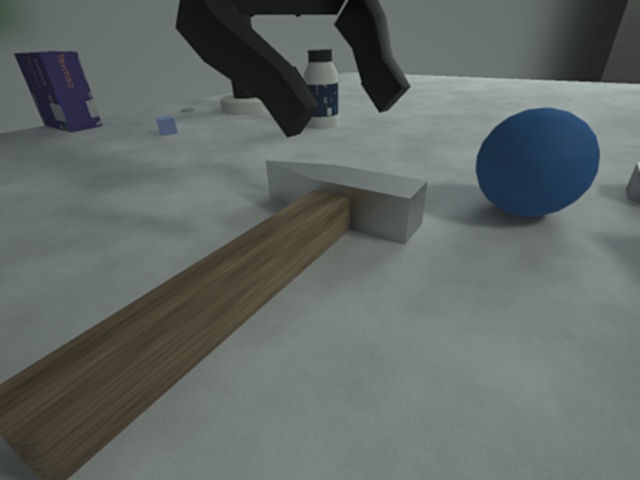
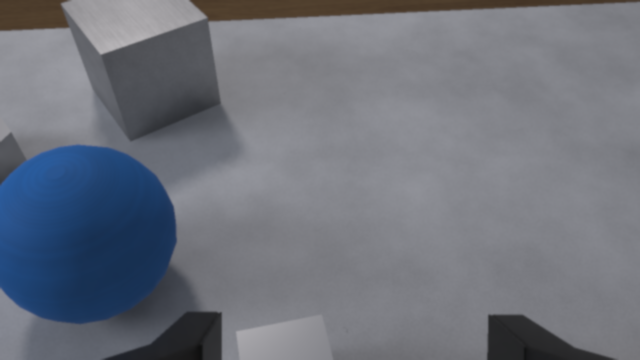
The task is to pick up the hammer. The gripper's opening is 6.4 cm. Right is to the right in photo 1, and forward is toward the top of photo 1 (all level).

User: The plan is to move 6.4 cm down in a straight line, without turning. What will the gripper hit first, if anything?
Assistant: The hammer
